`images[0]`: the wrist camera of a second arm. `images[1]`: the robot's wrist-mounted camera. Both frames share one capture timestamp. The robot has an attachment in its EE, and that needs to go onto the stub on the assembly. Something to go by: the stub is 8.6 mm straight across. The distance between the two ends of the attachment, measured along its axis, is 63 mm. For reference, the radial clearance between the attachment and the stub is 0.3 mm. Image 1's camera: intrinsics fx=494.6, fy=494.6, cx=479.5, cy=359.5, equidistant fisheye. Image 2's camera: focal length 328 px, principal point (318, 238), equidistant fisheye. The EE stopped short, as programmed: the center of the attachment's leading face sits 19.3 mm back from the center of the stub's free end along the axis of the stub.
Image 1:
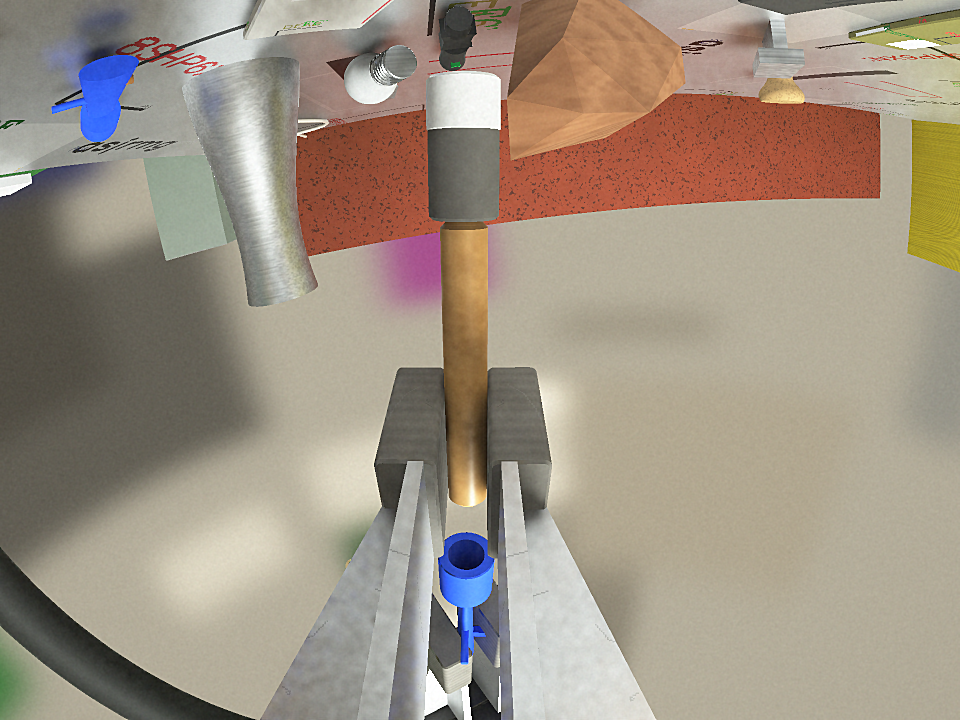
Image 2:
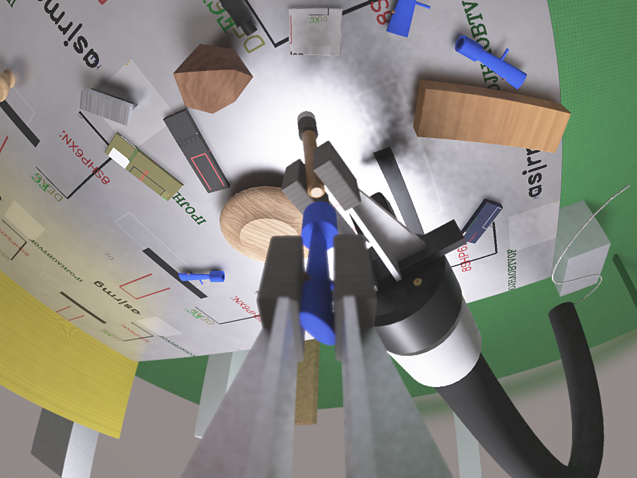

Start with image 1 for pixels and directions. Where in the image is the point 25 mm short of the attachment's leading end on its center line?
(465, 599)
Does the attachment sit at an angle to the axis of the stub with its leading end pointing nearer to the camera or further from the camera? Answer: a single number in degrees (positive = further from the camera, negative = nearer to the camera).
-13
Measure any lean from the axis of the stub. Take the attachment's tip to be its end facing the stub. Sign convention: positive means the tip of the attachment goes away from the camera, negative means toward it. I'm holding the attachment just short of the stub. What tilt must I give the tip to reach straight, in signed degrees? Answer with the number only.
13
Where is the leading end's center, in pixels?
(466, 554)
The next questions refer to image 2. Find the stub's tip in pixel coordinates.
(316, 192)
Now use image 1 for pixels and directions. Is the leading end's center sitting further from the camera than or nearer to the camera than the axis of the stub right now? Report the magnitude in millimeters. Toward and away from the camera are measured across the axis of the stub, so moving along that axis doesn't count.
2 mm further
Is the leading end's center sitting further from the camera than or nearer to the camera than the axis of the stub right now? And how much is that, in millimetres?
2 mm further
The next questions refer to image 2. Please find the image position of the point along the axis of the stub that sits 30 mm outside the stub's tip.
(322, 236)
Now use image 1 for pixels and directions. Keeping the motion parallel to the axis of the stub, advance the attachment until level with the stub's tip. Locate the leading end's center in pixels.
(464, 495)
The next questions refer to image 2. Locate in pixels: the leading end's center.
(319, 216)
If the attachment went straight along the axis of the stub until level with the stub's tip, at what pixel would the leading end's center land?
(316, 189)
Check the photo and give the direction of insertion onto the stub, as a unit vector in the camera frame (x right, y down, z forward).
[-0.09, -0.70, 0.71]
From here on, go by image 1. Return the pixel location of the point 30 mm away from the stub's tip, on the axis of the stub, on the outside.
(469, 586)
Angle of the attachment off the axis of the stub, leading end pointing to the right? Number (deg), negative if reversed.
1
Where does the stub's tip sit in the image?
(467, 499)
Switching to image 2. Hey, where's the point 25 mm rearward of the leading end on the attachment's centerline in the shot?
(319, 250)
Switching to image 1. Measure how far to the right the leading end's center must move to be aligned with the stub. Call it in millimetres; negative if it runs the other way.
1
